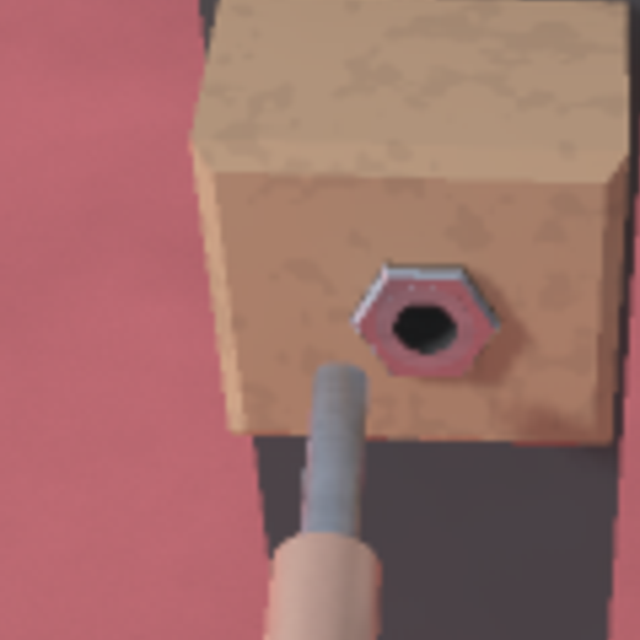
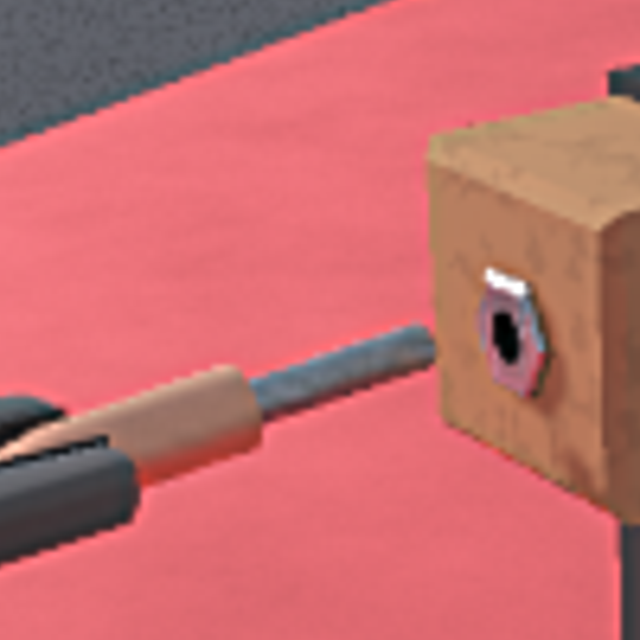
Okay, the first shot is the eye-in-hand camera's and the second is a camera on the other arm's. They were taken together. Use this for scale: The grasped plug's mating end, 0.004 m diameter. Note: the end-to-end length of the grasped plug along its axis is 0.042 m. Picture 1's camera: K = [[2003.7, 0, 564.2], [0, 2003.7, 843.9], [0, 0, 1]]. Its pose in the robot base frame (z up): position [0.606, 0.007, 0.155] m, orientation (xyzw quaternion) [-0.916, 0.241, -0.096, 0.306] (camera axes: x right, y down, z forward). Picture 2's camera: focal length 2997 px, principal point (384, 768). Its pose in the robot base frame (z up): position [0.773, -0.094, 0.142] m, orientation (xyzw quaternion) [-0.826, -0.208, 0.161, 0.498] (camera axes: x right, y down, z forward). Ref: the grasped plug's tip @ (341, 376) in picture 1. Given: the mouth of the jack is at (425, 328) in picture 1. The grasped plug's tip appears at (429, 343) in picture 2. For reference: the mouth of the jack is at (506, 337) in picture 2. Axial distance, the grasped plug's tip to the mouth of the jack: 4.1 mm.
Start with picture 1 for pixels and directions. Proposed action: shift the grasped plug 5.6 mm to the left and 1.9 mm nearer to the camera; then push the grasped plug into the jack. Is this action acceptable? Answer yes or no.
No. That move goes the wrong way. Tilt the grasped plug's tail end 4.6° nearer to the camera, pivoting on its tip. Move the grasped plug 5.6 mm to the right and 1.9 mm nearer to the camera. Then slide it straight in.
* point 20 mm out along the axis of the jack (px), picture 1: (409, 520)
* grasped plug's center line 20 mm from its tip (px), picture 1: (325, 591)
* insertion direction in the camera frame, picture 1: [0.01, -0.79, 0.61]
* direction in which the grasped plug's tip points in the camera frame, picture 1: [0.00, -0.84, 0.54]
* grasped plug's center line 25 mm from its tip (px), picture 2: (165, 433)
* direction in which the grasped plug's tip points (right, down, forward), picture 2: [0.86, -0.34, 0.38]
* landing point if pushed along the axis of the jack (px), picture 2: (471, 333)
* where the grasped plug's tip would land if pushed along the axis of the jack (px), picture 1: (346, 339)
